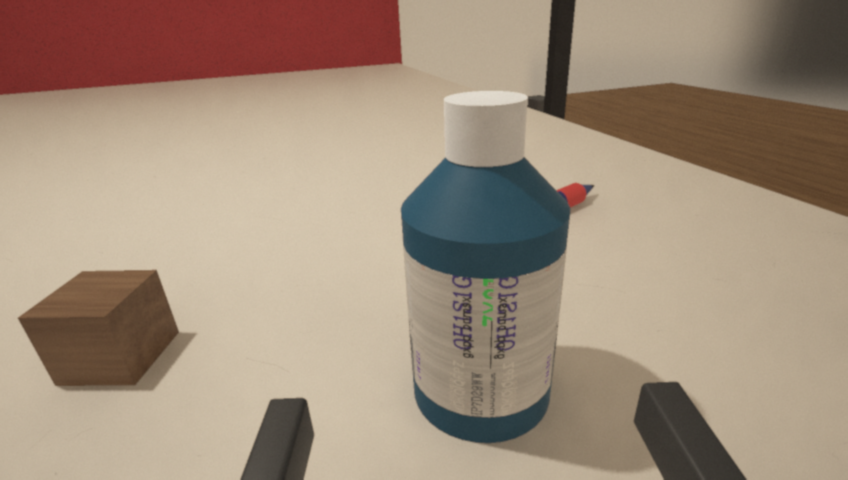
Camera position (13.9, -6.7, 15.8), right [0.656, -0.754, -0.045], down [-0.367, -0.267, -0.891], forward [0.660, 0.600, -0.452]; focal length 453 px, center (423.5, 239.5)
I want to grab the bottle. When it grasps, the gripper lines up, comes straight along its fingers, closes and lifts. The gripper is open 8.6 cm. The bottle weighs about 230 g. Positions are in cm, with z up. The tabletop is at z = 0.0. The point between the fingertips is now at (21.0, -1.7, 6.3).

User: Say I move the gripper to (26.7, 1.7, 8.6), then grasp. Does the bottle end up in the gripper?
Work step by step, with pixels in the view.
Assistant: Open fingertips: (373, 232) and (605, 221)
Their height above the table: 8.6 cm
Way in: clear.
The fingers overlap it by 2.5 cm from their tips.
Width at the pads: 6.0 cm
Once gripped, the pads press on it about 15° from head-on.
Weight: about 230 g
Center of mass: (482, 289)
The pads can hold that.
Answer: Yes

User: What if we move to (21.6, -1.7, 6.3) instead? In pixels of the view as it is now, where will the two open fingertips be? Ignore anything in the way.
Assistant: (328, 403) and (643, 390)

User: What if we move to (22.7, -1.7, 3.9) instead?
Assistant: (366, 438) and (641, 426)

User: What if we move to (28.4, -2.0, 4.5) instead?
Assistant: (478, 335) and (701, 325)
